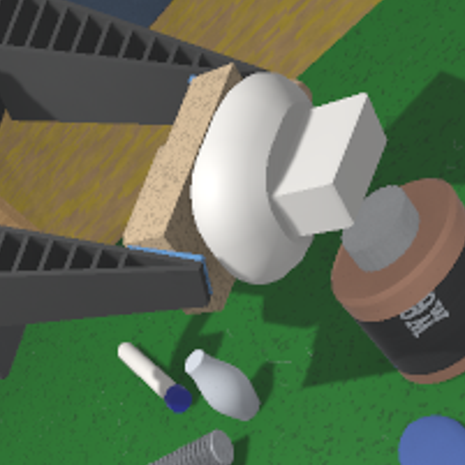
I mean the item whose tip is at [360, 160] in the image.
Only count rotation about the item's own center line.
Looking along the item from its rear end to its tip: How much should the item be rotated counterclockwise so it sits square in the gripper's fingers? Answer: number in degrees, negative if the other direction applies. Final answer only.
0
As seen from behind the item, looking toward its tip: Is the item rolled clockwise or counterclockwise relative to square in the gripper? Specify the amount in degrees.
0 degrees
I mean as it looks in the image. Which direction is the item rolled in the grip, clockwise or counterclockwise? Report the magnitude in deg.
0 degrees
